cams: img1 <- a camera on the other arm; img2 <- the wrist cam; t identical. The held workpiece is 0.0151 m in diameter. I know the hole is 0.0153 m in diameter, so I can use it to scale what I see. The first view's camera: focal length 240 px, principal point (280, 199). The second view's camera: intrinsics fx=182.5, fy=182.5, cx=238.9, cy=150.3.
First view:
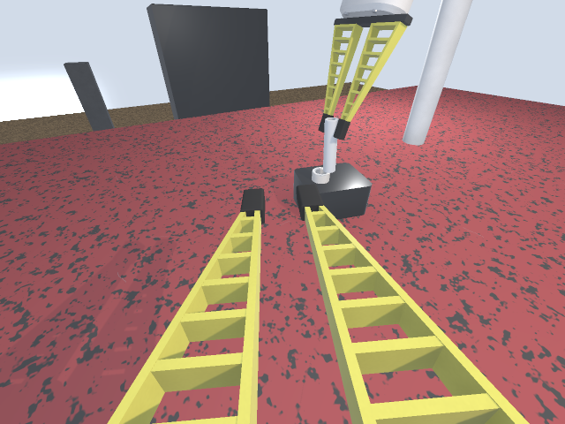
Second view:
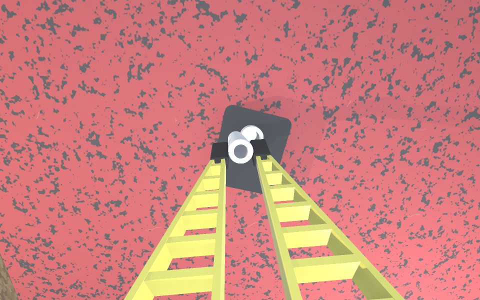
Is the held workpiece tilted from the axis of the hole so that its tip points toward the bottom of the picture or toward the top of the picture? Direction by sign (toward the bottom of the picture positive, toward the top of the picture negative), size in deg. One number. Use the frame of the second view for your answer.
3
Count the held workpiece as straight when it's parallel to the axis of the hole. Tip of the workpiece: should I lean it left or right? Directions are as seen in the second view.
Right.
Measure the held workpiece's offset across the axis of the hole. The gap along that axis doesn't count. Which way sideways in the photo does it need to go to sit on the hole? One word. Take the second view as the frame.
right
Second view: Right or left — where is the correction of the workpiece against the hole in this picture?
Right
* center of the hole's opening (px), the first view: (321, 171)
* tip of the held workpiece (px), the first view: (329, 170)
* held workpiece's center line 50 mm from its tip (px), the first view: (331, 130)
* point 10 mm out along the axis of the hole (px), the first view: (321, 164)
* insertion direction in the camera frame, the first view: [0.00, 0.83, 0.56]
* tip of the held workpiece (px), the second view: (235, 139)
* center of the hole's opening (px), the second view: (251, 138)
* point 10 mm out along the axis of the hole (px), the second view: (252, 139)
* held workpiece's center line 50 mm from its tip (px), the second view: (239, 148)
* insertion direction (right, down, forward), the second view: [-0.03, -0.23, 0.97]
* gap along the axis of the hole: 8.7 mm
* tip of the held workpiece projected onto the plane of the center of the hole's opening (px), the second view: (235, 137)
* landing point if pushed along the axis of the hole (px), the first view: (328, 176)
